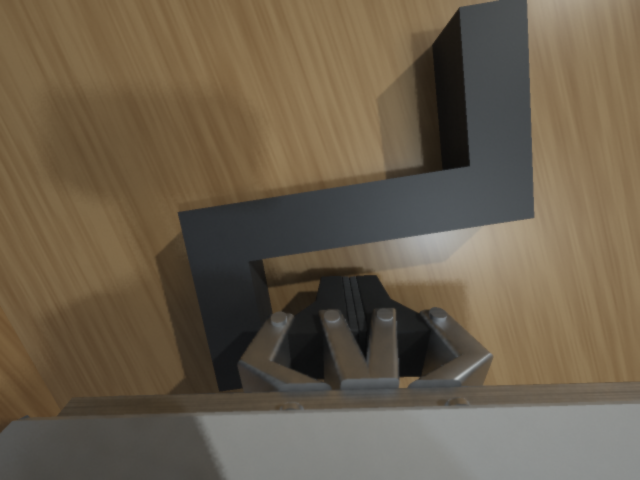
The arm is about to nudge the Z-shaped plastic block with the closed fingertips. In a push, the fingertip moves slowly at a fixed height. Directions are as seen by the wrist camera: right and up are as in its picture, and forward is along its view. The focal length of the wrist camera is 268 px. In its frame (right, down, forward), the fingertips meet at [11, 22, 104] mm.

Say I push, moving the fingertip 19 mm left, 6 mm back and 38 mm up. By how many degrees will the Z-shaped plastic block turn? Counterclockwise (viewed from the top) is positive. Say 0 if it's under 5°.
-16

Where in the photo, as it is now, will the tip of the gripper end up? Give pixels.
[296, 196]
